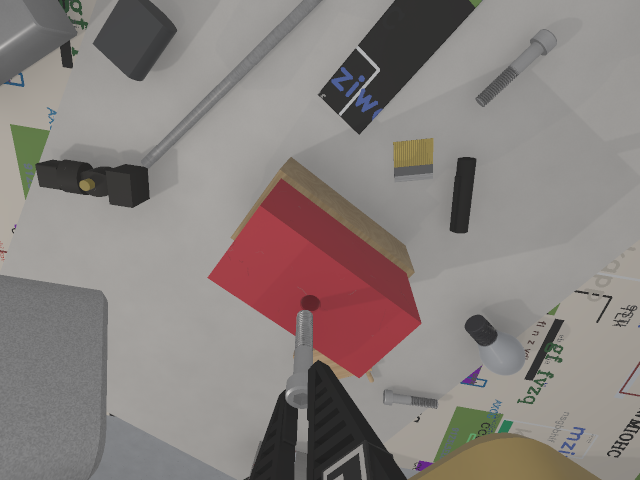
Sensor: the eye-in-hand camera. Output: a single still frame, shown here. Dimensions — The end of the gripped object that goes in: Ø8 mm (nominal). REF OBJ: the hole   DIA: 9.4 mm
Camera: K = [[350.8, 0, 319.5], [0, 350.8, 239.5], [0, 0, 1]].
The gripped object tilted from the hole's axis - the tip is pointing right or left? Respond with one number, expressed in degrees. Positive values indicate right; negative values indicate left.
-6

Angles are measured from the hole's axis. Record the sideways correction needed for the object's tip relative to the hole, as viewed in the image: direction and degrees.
Right, 6°

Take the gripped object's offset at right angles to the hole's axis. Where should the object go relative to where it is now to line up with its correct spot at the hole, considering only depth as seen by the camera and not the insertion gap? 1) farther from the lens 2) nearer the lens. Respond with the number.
2

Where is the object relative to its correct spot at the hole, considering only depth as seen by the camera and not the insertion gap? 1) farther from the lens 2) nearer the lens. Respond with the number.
1

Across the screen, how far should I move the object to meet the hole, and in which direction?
1.5 mm to the right

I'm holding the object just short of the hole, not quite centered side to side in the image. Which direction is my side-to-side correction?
Rightward.

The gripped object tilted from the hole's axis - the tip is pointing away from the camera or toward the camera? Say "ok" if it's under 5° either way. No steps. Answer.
ok

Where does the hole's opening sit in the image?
(310, 303)

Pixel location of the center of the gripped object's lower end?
(304, 315)

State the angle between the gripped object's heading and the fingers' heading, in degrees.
0

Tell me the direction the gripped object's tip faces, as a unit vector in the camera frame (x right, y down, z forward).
[-0.02, -0.47, 0.88]

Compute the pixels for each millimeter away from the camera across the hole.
1.7

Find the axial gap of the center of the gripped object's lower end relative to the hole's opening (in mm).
5.6

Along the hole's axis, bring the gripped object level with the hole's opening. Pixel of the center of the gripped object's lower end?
(306, 309)

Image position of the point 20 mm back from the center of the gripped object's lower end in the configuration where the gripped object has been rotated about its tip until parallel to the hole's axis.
(299, 343)

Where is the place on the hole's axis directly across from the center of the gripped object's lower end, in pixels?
(309, 310)
